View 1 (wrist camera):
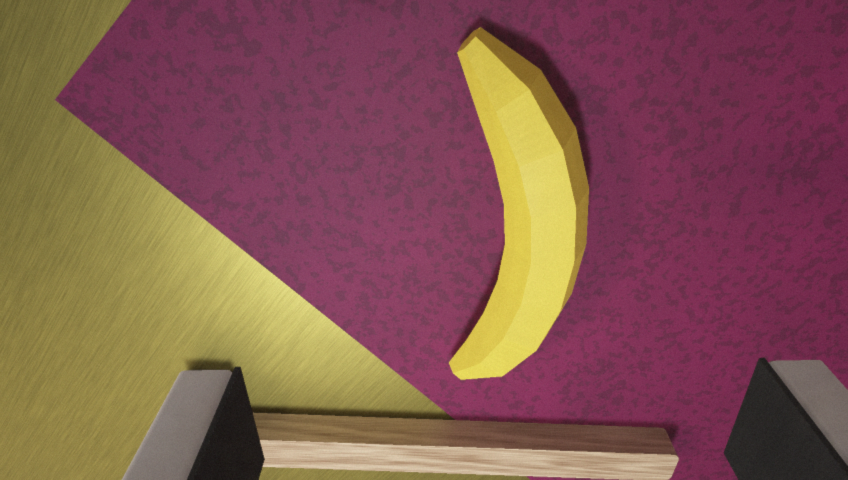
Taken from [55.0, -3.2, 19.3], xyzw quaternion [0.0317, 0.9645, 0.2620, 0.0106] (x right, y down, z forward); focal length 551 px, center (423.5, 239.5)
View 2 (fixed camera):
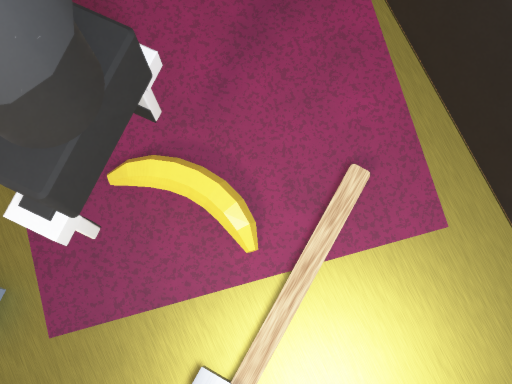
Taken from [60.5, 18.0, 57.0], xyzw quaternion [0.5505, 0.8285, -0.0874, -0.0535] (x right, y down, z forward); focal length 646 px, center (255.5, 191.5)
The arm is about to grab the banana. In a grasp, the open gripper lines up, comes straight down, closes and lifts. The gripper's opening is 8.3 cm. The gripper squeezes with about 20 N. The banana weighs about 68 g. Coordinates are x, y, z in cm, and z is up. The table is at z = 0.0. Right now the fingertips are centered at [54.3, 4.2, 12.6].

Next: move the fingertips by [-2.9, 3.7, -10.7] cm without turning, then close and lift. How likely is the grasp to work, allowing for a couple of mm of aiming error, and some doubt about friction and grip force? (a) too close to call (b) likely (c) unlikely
a
